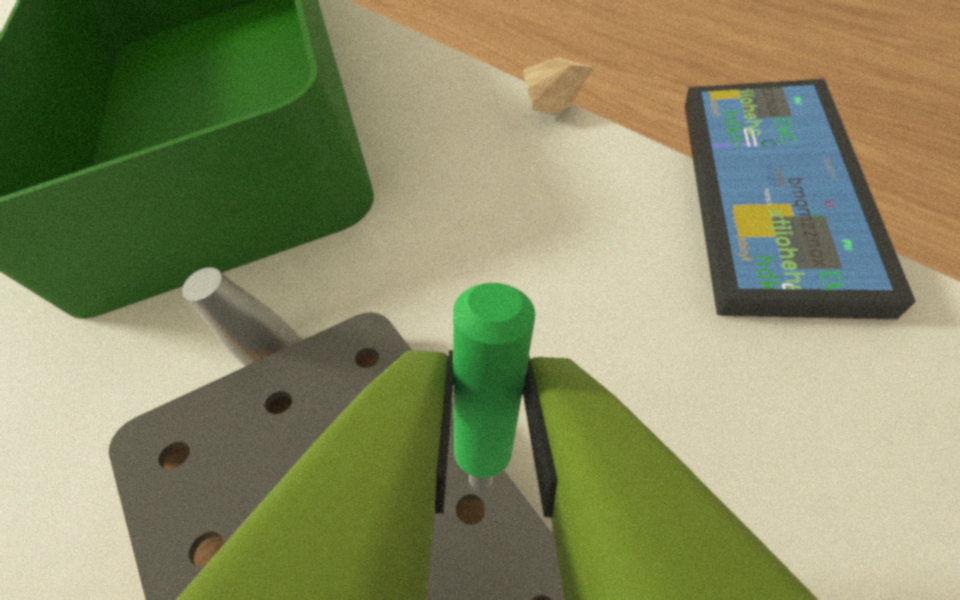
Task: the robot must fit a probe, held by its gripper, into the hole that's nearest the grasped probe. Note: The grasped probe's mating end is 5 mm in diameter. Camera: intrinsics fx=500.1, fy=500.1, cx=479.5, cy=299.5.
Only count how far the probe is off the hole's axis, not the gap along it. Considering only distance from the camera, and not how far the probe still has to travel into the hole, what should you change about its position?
Move it farther from the camera
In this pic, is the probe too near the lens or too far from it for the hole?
Too near
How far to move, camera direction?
3.9 mm away from the camera.
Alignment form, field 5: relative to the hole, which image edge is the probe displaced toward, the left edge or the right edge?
Right edge
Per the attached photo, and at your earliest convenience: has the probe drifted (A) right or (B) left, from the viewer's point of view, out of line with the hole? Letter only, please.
A
